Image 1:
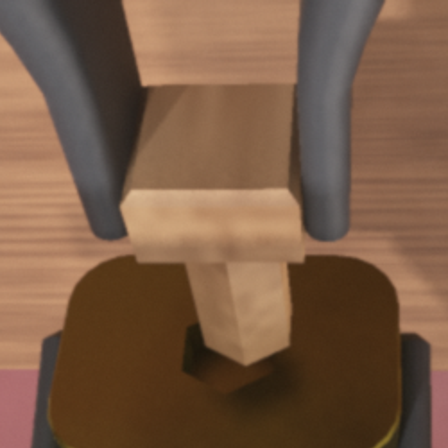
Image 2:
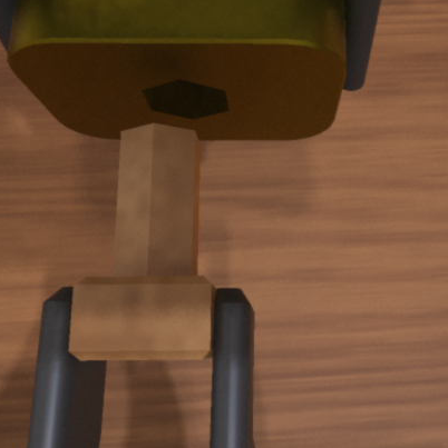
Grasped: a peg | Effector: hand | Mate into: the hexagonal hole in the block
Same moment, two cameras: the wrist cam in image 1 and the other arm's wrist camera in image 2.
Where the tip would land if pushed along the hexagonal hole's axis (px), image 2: [164, 98]
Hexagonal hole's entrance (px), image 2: [187, 101]
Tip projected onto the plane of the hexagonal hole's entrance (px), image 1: [253, 354]
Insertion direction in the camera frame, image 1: [0.01, 0.50, 0.87]
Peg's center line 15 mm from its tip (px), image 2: [157, 248]
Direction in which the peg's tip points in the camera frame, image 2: [-0.01, -0.97, 0.24]
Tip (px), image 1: [248, 326]
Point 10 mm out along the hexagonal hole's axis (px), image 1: [219, 299]
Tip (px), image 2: [162, 138]
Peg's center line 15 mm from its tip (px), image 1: [233, 238]
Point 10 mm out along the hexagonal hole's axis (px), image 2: [183, 169]
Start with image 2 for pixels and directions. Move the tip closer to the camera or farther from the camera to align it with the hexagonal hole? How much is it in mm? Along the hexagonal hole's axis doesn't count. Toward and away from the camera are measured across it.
0.1 mm farther
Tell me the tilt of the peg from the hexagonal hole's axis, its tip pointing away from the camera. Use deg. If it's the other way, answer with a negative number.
-1.0
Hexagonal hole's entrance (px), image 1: [229, 349]
